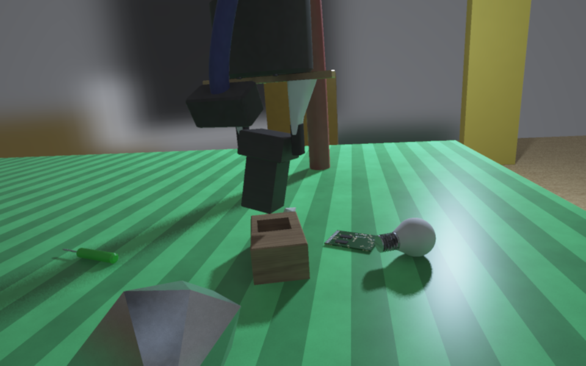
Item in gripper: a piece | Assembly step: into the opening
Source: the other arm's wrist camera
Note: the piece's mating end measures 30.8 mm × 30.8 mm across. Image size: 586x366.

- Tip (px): [262, 206]
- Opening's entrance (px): [273, 224]
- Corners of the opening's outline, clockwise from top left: [256, 220], [288, 217], [291, 228], [257, 232]
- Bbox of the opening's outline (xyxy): [256, 217, 291, 232]
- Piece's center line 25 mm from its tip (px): [266, 181]
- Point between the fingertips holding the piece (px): [271, 154]
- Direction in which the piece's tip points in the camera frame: [-0.14, 0.96, 0.24]
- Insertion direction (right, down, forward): [0.07, 0.96, 0.26]
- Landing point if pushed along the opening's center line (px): [264, 226]
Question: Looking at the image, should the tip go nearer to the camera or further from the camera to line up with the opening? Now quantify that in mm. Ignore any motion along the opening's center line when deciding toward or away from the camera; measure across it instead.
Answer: Hard to tell from this view: somewhere between 5.0 mm nearer and 7.0 mm further. I'd look again from closer, or from another side.
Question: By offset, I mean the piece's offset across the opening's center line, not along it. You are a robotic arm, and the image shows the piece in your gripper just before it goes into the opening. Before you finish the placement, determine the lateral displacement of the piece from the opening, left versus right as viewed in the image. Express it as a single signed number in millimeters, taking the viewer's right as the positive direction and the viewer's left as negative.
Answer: -8.8 mm
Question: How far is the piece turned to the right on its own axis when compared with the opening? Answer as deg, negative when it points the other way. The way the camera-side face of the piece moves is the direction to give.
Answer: -28
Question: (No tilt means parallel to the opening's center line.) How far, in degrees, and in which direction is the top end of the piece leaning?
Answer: 12° to the right
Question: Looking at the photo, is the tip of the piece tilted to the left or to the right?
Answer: To the left.
